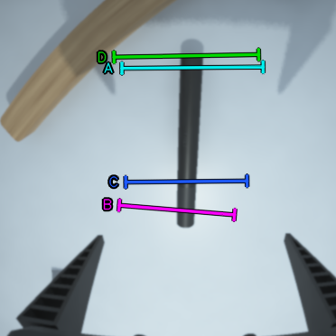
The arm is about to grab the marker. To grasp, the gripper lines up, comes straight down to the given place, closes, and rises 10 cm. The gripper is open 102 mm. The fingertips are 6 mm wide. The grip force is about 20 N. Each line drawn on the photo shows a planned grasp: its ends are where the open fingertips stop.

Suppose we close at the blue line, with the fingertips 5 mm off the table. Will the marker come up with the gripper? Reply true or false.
true
